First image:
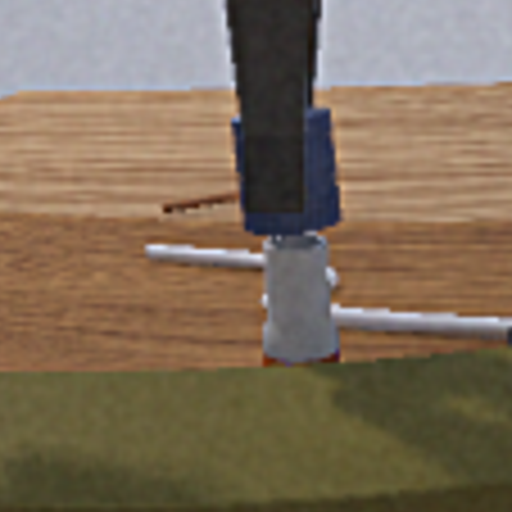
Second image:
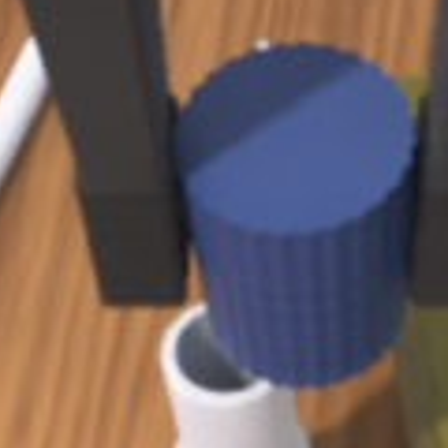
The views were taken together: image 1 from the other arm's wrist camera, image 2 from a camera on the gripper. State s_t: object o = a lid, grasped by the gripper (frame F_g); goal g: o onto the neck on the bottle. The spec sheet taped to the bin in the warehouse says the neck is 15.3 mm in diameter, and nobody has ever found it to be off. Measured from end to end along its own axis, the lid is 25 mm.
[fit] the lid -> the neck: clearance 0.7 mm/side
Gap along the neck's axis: 7.2 mm
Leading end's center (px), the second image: (306, 303)
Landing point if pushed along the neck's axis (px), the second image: (308, 344)
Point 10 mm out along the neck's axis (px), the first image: (293, 201)

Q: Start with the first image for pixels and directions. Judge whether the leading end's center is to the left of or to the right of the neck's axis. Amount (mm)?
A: 0.4 mm left
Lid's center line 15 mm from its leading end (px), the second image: (299, 210)
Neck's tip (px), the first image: (295, 241)
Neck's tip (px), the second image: (226, 349)

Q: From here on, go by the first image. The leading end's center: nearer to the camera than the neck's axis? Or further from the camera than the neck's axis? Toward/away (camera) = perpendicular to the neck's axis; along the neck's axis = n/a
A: Nearer

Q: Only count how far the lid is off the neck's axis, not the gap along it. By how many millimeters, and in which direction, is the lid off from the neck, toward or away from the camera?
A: 9.5 mm toward the camera
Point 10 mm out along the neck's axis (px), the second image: (218, 291)
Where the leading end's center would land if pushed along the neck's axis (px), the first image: (294, 253)

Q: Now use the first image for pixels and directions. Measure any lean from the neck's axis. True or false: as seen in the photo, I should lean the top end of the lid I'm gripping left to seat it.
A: False
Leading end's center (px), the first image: (292, 223)
